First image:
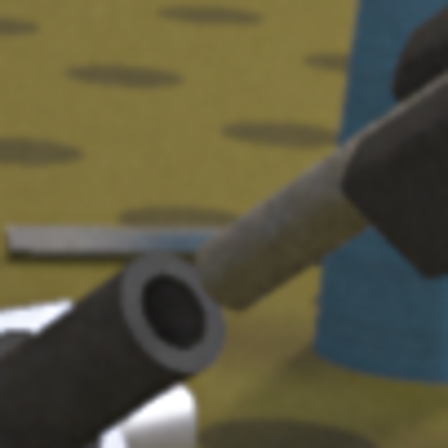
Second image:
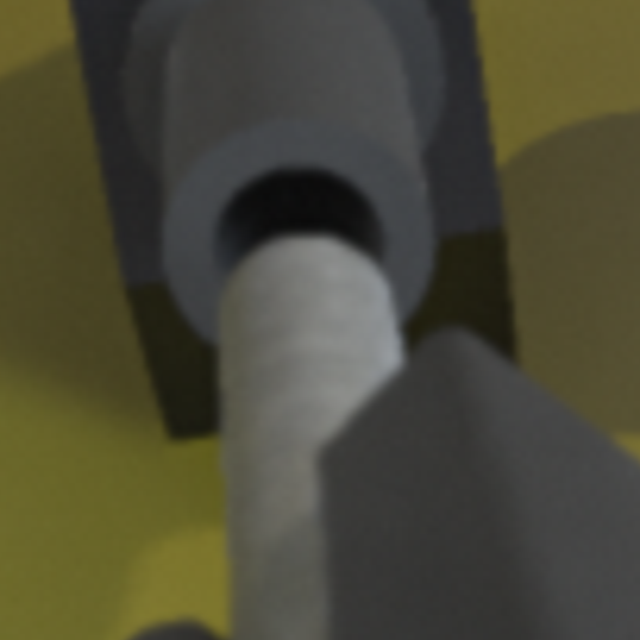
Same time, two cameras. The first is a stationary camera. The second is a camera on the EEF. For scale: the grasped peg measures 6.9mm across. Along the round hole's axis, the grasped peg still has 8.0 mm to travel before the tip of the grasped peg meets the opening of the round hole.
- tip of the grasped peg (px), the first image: (227, 275)
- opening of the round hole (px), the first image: (173, 311)
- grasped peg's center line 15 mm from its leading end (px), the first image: (332, 202)
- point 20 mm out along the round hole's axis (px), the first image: (310, 217)
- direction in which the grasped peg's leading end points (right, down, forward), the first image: [-0.56, 0.53, 0.64]
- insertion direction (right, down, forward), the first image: [-0.55, 0.53, 0.65]
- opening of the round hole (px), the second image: (298, 246)
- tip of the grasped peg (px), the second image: (305, 317)
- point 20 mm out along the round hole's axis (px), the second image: (316, 444)
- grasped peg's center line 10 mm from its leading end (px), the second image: (315, 420)
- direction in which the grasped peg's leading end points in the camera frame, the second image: [0.08, -0.39, 0.92]
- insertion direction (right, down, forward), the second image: [0.08, -0.39, 0.92]
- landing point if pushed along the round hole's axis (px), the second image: (298, 245)
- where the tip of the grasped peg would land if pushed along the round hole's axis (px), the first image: (174, 311)
